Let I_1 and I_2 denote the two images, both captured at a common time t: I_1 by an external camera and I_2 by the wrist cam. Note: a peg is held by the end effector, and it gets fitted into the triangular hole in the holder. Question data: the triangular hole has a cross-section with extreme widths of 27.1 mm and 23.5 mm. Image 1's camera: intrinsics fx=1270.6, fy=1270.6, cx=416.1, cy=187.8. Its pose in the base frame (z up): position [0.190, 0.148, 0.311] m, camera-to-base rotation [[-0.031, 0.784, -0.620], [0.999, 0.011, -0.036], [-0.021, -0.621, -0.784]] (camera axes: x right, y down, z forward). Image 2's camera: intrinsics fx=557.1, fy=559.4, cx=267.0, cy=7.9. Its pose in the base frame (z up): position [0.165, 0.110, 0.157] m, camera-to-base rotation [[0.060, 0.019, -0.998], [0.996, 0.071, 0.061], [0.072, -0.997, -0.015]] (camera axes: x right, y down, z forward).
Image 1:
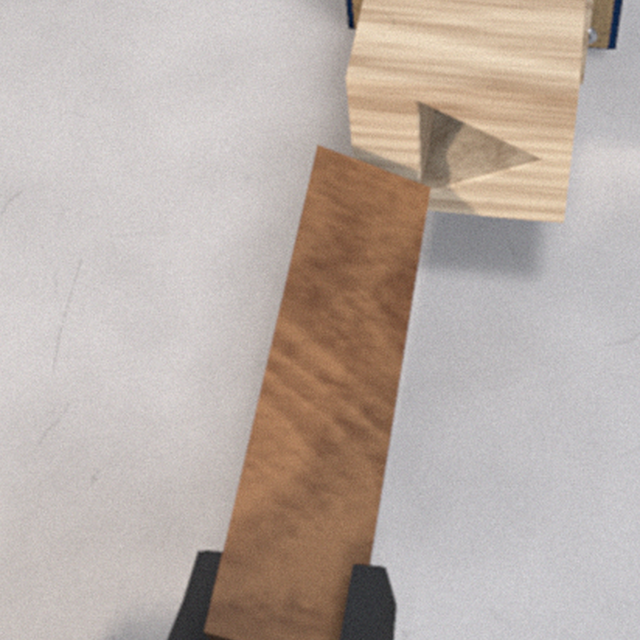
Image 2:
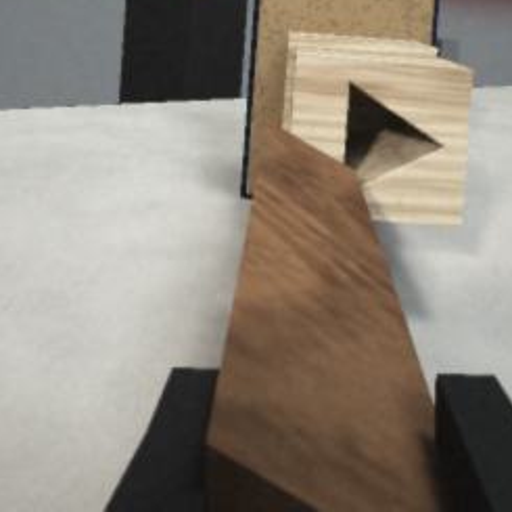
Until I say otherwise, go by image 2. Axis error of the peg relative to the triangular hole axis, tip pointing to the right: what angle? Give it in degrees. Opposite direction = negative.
1
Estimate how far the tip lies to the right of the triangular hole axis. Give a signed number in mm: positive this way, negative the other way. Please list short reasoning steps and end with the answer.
Tip at (297, 170), triangular hole at (378, 141)
Gap along the axis ≈ 3.7 mm
Pushed straight in, it lands at (296, 165)
Its miss has a component of 84.9 px to the left
Scale that way ≈ 4.19 px/mm
Offset = 84.9 / 4.19 = 20.3 mm
Answer: -20.3
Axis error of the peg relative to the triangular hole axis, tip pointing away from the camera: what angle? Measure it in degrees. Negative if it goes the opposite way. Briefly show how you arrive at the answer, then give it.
If it were straight, the peg would be seen about 17° from end-on
It's seen about 19° from end-on
Its rear end leans 19 - 17 = 2° further from the camera, so its tip points nearer to the camera
Answer: -2
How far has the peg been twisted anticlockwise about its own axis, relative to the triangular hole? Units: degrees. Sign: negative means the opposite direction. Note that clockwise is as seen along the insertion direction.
4
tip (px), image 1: (361, 184)
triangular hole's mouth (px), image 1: (460, 154)
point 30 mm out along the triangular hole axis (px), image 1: (441, 284)
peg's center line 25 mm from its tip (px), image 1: (339, 292)
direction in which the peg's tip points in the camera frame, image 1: [0.13, -0.80, 0.59]
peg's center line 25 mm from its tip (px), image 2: (298, 215)
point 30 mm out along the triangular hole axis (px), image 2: (404, 182)
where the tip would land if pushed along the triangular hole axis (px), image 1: (364, 169)
